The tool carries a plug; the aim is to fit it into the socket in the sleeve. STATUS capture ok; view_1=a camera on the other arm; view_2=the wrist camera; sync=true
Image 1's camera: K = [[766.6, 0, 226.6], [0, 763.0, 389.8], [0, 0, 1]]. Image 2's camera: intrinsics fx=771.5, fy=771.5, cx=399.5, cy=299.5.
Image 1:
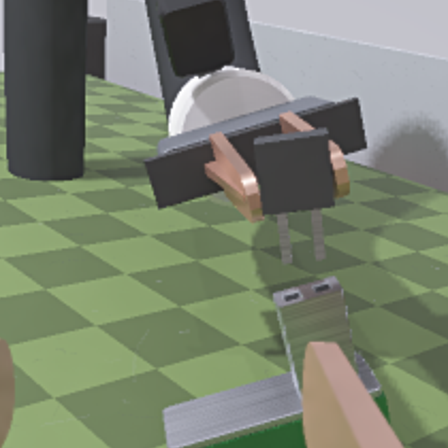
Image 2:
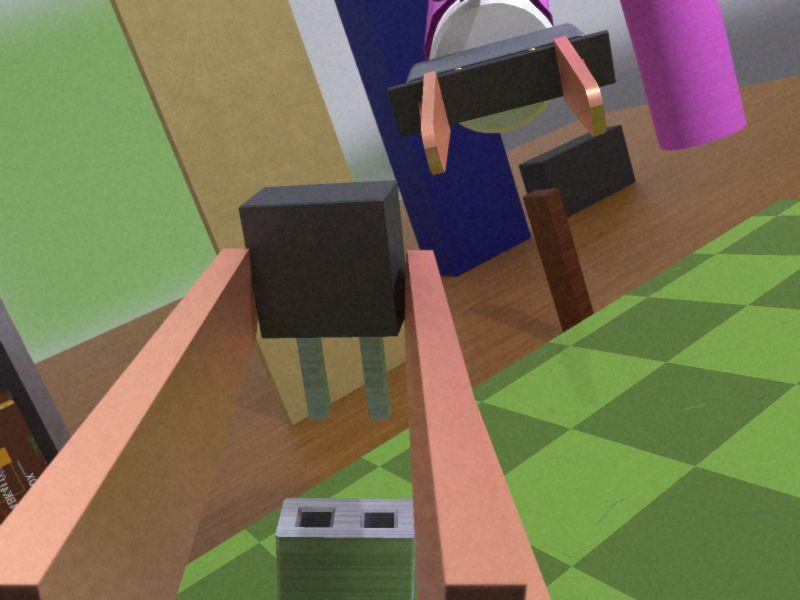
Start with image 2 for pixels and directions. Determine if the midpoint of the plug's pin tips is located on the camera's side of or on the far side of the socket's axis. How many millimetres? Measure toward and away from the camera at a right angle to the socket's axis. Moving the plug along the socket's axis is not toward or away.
9.2 mm to the far side
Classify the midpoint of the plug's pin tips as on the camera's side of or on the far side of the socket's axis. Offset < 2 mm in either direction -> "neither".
Far side
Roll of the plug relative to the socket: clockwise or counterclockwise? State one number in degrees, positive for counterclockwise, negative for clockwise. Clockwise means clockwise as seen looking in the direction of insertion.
-11
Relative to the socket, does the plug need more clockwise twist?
No.
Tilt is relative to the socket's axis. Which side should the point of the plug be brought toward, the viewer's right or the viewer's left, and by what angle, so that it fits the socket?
The viewer's left, 7°
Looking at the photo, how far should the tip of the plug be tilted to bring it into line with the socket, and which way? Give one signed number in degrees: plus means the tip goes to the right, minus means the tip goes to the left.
-7°
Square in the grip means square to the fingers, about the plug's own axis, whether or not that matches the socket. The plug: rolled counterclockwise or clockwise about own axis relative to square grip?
Clockwise
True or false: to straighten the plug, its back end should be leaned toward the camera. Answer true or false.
false
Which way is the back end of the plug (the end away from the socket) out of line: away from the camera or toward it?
Toward it
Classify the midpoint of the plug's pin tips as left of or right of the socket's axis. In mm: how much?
0.5 mm right
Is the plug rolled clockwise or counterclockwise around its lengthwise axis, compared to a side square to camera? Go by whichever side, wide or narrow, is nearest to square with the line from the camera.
Clockwise
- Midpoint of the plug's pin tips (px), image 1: (303, 260)
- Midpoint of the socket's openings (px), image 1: (307, 291)
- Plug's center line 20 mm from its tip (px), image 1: (298, 205)
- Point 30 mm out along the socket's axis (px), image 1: (291, 218)
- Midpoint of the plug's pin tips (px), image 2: (350, 414)
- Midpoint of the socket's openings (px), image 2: (347, 517)
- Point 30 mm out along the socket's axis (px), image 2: (347, 368)
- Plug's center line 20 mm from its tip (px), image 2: (337, 320)
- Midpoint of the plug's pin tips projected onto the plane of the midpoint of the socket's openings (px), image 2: (350, 491)
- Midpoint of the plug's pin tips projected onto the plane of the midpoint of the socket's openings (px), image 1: (312, 300)
